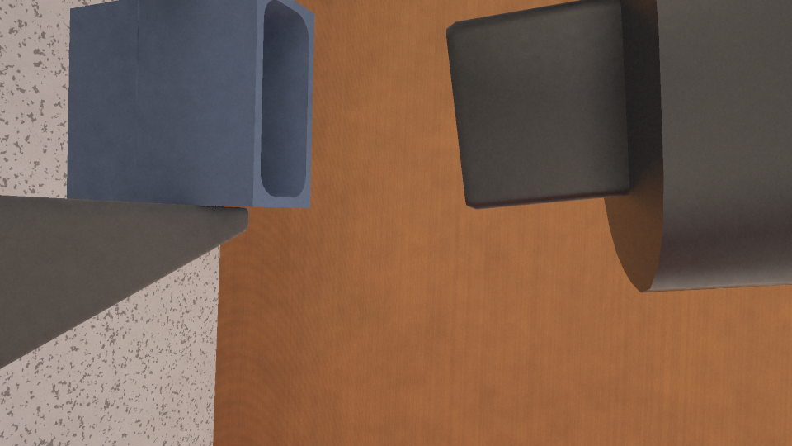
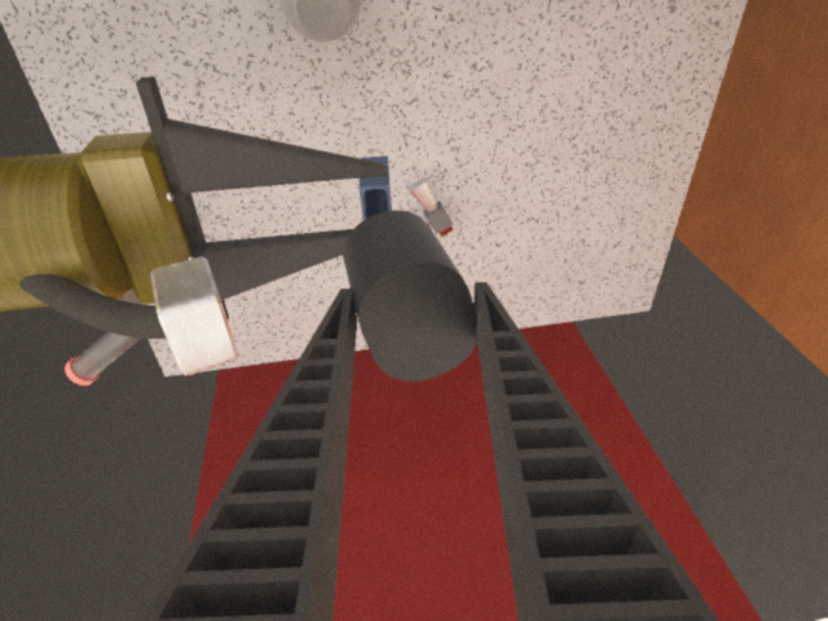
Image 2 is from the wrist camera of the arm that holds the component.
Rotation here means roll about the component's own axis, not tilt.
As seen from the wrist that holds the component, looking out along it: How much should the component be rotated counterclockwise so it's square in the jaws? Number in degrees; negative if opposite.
-15.2
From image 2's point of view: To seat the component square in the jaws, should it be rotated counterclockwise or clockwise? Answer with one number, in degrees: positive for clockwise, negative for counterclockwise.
+15.2
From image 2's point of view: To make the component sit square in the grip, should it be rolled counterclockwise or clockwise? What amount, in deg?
15.2° clockwise
